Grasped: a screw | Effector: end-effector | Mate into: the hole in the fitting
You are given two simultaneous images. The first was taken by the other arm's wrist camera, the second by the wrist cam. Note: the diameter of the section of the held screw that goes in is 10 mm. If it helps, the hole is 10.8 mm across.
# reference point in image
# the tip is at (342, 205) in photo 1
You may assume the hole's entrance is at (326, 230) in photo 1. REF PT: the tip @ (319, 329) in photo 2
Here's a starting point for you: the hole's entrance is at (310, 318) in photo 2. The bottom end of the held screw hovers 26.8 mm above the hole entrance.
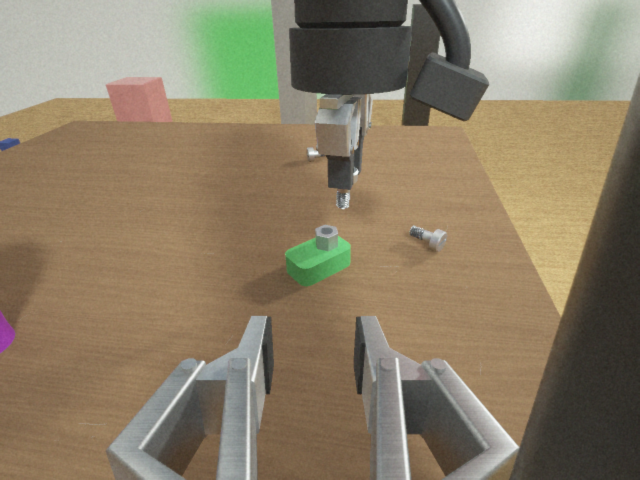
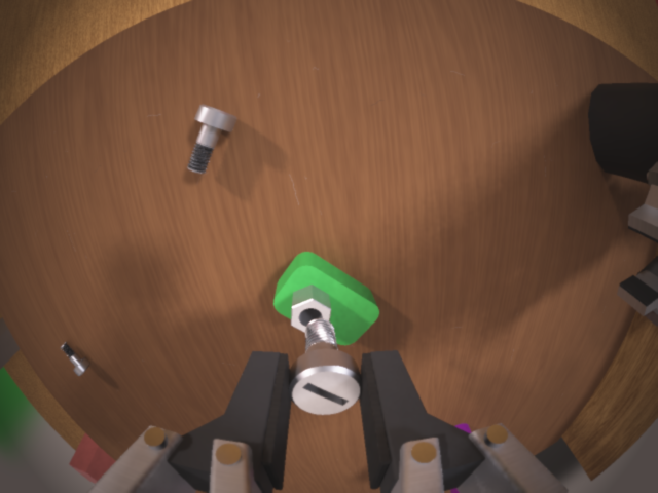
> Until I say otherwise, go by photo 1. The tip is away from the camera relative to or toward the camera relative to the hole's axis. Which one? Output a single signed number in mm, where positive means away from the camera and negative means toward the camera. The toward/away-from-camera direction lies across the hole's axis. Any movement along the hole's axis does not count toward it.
-6.6
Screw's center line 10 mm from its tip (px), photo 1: (343, 194)
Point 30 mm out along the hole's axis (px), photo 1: (325, 198)
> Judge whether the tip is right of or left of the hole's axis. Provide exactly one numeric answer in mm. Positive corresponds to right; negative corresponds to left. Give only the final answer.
12.6
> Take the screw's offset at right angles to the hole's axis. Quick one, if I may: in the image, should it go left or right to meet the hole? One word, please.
left
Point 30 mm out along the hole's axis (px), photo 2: (312, 365)
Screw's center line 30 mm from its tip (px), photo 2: (326, 394)
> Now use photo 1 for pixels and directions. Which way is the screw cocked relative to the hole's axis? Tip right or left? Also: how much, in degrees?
Left, 3°
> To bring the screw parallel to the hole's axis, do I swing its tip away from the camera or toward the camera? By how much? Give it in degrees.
Toward, 1°
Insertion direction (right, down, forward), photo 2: [-0.07, -0.35, 0.93]
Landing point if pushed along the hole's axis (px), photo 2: (316, 291)
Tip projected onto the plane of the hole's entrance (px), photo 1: (342, 235)
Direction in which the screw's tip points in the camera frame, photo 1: [-0.02, 0.82, 0.57]
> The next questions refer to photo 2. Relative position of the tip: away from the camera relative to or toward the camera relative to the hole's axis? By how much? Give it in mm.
Toward, 13.8 mm
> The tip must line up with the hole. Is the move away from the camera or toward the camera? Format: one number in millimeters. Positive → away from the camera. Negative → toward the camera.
13.8
